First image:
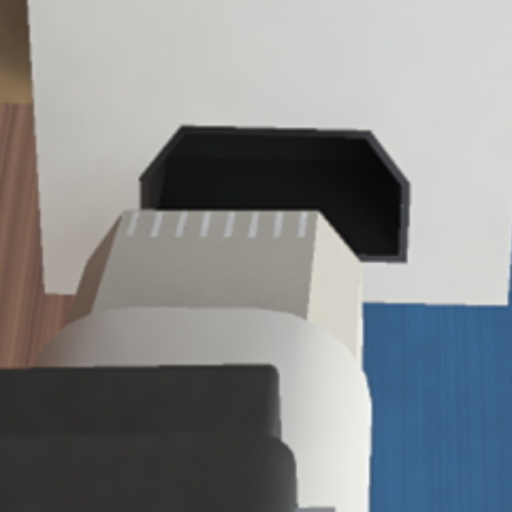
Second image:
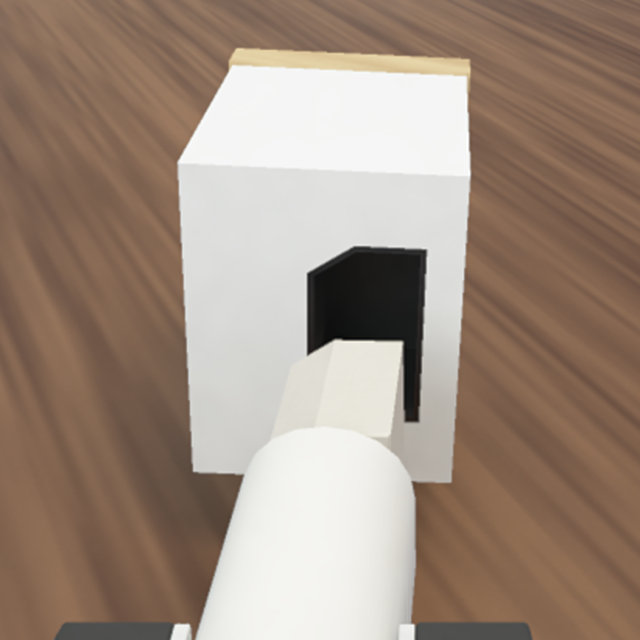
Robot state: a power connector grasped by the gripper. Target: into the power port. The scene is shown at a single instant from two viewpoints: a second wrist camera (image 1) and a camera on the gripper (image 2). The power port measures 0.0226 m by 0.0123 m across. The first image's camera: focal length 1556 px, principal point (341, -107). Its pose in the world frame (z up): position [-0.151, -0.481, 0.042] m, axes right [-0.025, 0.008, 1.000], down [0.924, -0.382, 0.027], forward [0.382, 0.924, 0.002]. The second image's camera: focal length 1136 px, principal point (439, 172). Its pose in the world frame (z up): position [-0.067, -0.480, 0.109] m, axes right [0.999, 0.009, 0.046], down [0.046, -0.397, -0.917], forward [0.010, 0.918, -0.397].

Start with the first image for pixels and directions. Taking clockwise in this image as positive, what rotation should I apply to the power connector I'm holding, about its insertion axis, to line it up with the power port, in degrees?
+3°
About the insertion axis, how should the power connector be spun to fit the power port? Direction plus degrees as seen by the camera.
CW 3°
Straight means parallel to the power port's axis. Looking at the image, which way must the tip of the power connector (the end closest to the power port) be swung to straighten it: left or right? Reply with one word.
left
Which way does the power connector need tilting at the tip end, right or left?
Left
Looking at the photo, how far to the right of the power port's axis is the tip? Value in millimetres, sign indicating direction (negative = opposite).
-4
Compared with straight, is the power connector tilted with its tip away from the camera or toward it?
It's tilted with its tip away from the camera.
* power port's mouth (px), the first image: (275, 194)
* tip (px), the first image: (224, 273)
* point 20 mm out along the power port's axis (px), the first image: (262, 340)
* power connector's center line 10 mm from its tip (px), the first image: (209, 350)
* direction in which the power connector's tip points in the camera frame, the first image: [0.04, -0.35, 0.94]
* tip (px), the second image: (349, 424)
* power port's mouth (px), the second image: (365, 336)
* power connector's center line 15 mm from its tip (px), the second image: (332, 520)
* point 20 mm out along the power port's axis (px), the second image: (351, 439)
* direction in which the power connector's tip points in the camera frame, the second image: [0.04, -0.43, 0.90]
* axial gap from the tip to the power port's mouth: 13 mm
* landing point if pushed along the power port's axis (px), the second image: (358, 361)
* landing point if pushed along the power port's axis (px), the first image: (235, 186)
